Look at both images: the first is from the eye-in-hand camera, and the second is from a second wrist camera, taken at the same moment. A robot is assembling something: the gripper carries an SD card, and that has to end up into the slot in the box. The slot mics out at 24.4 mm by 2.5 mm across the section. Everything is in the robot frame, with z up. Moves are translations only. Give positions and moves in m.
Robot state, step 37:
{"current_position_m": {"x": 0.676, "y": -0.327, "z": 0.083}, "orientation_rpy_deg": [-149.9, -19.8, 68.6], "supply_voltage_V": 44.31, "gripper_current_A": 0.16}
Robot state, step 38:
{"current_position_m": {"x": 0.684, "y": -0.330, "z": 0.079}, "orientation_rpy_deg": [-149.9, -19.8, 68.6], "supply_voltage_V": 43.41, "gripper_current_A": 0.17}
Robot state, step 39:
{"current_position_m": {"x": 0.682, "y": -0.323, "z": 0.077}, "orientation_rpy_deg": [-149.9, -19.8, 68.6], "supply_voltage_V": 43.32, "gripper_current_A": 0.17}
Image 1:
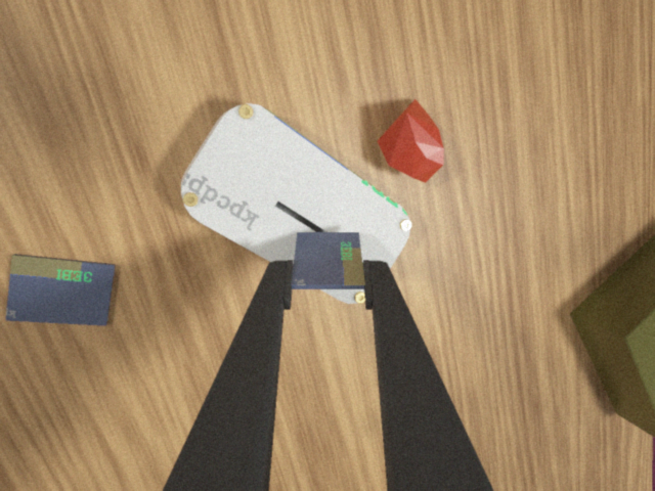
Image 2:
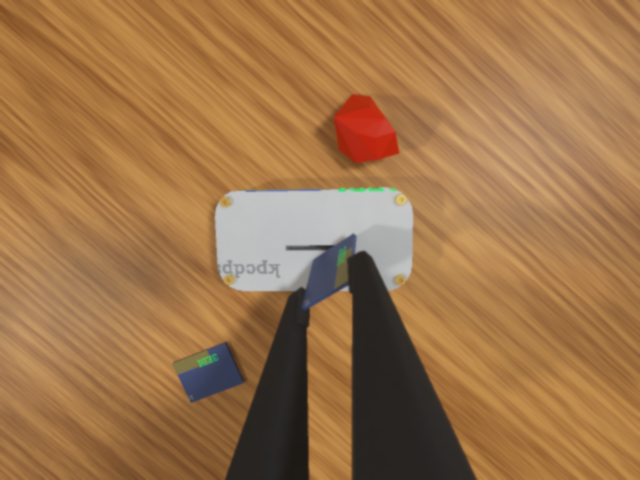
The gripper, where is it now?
{"x": 0.682, "y": -0.323, "z": 0.077}

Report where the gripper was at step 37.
{"x": 0.676, "y": -0.327, "z": 0.083}
